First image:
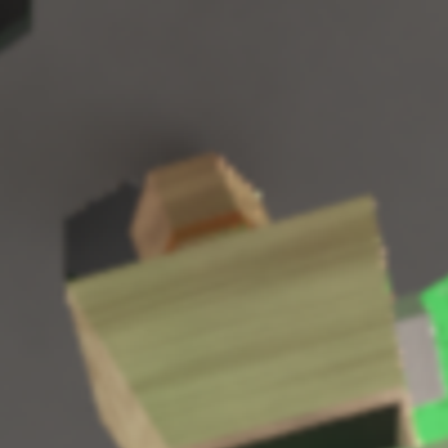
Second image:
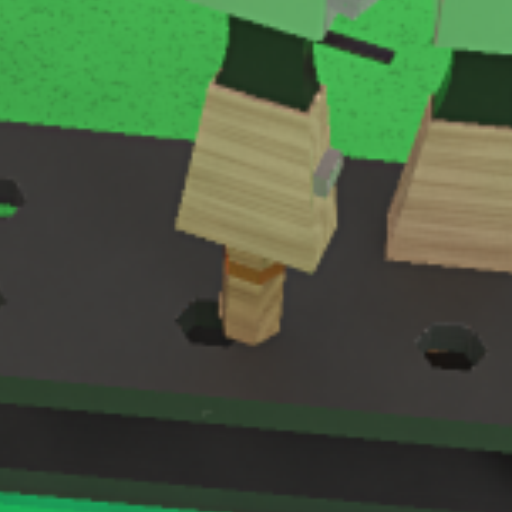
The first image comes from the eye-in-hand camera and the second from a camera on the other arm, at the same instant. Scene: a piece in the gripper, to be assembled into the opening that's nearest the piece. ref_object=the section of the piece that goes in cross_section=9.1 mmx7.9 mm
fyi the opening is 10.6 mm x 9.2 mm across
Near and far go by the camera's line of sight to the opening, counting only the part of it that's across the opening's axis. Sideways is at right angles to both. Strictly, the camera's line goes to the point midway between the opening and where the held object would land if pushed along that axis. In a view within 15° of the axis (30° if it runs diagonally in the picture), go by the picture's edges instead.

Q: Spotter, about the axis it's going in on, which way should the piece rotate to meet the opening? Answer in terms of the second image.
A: Counterclockwise
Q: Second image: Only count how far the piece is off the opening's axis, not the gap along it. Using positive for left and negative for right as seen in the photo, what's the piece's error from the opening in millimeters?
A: -5 mm
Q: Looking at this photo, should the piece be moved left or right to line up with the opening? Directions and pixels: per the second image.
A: It should be moved left.
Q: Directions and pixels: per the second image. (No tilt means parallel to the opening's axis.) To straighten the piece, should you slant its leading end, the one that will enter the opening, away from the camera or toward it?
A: toward
